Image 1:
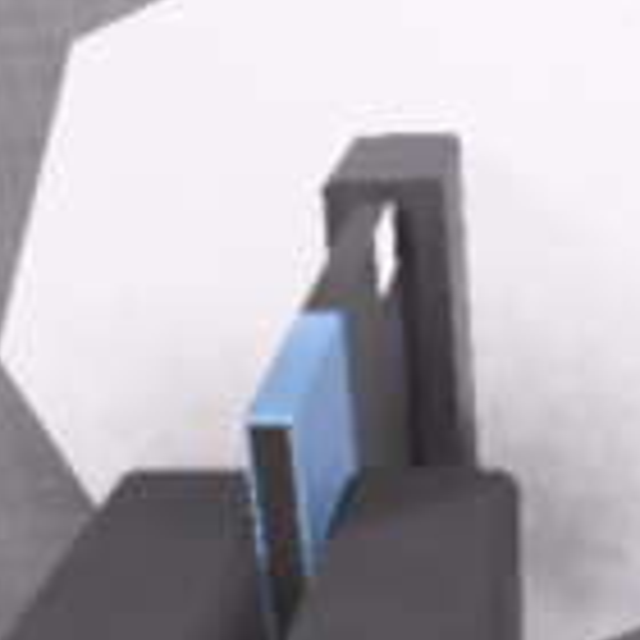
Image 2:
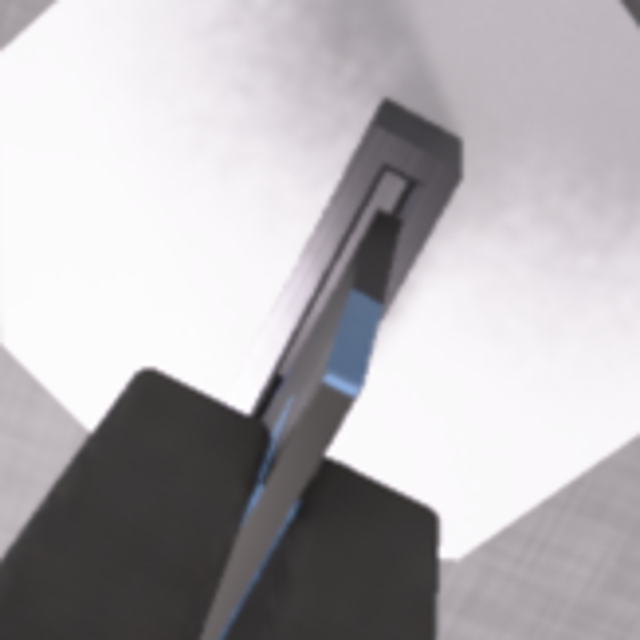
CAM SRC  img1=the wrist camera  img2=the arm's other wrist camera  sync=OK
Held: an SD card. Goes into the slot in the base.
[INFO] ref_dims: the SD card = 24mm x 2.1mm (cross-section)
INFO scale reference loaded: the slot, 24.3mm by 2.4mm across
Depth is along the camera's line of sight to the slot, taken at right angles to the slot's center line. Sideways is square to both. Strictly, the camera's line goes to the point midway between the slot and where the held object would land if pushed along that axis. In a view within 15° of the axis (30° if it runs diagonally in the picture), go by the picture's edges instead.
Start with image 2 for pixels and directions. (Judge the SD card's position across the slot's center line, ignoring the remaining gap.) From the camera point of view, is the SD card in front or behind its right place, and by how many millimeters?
Behind, 2 mm
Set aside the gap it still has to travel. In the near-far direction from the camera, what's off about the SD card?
It's too far from the camera.
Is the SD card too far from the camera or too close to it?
Too far from the camera, by 2 mm.
